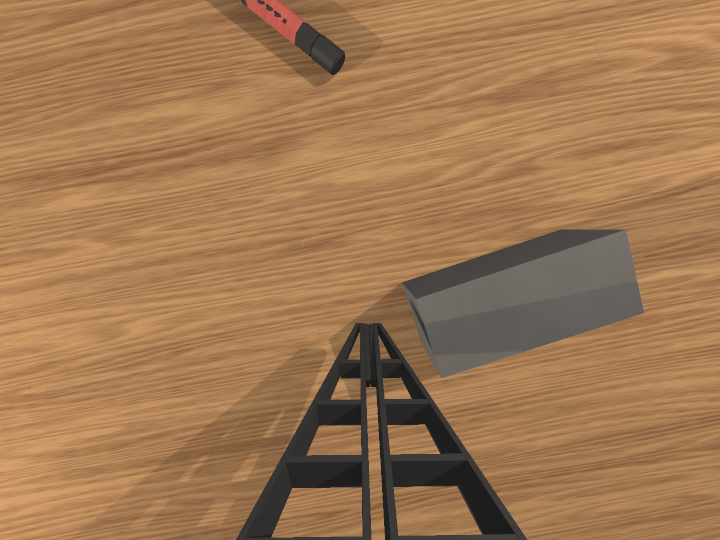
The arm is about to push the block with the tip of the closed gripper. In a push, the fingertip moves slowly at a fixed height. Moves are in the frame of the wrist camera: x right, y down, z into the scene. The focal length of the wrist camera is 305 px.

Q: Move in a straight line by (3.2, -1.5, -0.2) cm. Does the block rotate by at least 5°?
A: Yes.

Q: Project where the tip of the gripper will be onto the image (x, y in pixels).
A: (441, 292)

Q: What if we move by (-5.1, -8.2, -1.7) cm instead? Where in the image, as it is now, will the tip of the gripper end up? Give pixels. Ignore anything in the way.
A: (236, 119)

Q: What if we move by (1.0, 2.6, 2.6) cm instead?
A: (385, 367)

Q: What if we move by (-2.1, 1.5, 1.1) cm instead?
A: (322, 354)

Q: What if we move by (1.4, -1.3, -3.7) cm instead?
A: (417, 306)
